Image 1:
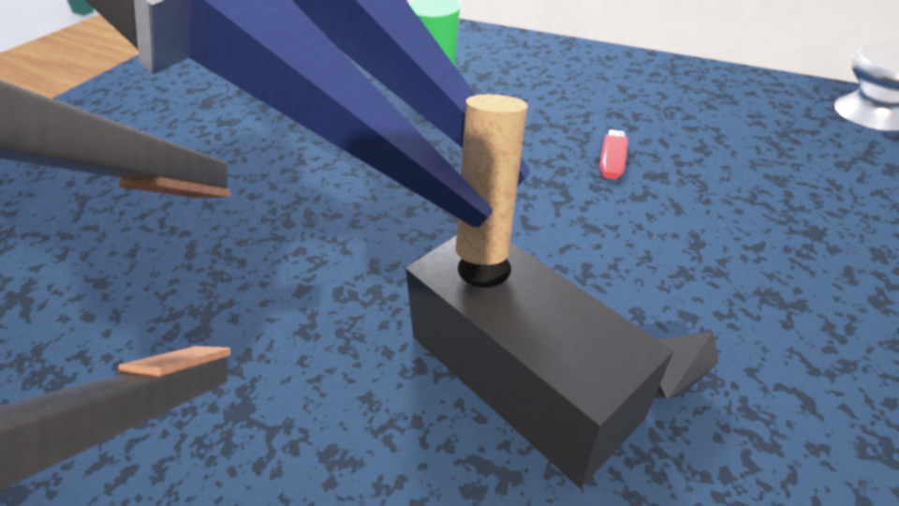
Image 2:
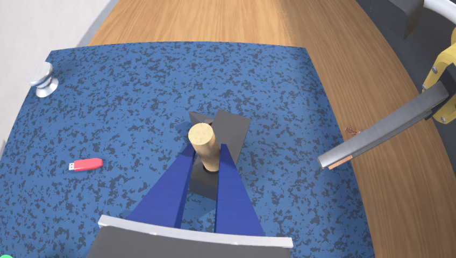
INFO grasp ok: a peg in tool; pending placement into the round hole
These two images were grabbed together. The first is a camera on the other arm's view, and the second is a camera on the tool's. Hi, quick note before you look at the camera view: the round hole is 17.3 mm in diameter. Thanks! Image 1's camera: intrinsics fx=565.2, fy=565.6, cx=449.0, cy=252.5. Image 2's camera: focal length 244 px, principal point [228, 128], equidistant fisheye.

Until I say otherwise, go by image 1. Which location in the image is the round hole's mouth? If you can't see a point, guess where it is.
[484, 268]

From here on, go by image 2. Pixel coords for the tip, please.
[213, 162]

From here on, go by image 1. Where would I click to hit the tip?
[481, 250]

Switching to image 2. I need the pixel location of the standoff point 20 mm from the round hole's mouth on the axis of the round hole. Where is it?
[214, 154]

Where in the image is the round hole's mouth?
[212, 165]

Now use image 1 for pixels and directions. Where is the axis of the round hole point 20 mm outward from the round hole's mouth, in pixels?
[485, 220]

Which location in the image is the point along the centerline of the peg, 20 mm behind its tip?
[487, 192]

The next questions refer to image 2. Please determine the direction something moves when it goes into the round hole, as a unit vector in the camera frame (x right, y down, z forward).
[-0.10, 0.56, 0.82]

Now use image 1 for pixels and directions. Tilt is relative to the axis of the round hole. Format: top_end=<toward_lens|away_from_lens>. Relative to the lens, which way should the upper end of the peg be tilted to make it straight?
top_end=toward_lens

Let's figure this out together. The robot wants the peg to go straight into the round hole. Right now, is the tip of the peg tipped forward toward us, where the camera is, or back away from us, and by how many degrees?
Forward toward us, 14 degrees.

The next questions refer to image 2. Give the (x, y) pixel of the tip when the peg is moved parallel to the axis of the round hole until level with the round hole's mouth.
[213, 166]

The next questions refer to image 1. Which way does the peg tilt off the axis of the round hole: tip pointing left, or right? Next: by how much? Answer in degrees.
4° left

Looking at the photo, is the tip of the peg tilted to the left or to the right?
To the left.

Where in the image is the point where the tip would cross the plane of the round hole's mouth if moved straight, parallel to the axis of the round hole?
[481, 268]

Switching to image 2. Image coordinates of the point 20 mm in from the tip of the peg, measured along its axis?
[208, 151]

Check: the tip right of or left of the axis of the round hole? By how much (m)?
0.000 m

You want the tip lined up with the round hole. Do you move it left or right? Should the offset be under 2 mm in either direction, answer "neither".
neither
